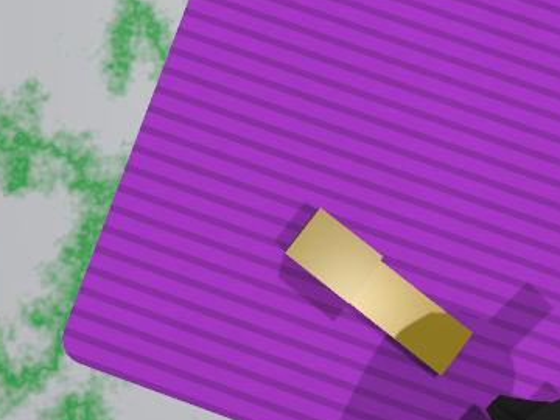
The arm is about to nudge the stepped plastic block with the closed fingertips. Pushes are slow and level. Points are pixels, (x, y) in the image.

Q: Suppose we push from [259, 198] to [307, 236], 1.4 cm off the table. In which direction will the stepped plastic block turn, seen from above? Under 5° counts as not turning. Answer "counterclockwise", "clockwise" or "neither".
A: neither
